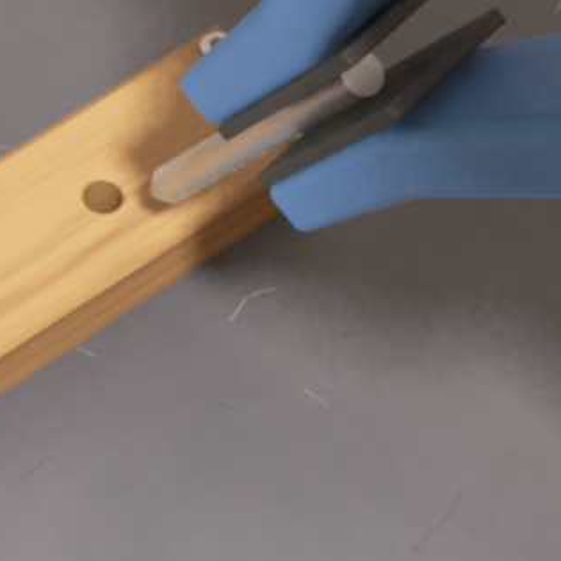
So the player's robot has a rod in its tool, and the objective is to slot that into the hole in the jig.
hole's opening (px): (103, 195)
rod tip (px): (159, 189)
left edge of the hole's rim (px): (83, 190)
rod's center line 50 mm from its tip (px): (309, 103)
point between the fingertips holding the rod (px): (290, 114)
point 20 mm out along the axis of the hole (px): (118, 132)
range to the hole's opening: 34.1 cm
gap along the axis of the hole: 10 mm
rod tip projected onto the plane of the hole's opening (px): (151, 218)
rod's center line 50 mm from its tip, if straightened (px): (212, 8)
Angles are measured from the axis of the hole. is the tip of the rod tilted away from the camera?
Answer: yes
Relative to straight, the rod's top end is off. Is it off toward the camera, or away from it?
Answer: toward
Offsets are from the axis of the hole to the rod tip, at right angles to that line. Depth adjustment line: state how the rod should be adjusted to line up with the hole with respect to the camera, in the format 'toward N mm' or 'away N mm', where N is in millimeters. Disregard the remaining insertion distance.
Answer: away 2 mm
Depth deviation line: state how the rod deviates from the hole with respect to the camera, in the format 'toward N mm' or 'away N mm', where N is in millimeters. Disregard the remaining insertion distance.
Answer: toward 2 mm
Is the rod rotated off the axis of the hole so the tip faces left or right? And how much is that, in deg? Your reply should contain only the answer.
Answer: left, 20°
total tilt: 23°
